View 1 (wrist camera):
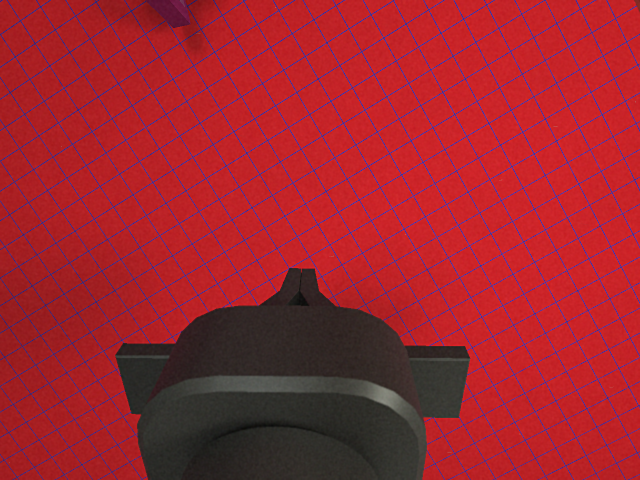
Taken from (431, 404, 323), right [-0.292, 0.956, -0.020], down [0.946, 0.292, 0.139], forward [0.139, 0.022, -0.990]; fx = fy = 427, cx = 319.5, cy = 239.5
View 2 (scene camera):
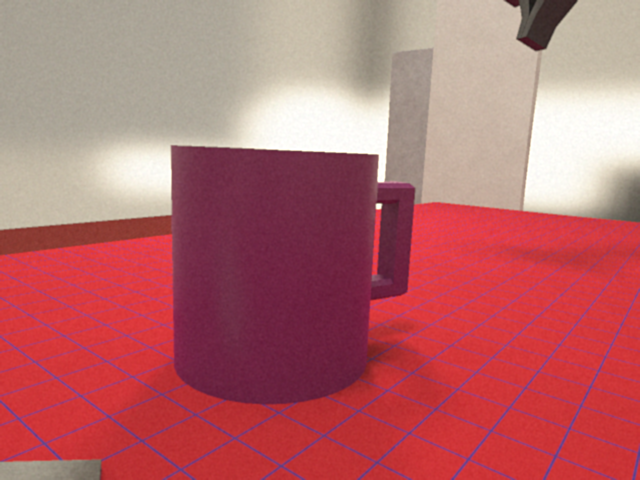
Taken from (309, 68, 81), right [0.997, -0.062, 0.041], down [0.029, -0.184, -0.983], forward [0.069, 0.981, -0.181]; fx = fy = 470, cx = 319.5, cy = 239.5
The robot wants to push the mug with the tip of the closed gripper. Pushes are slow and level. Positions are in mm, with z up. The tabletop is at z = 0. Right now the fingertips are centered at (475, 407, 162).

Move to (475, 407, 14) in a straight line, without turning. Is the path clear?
Yes.
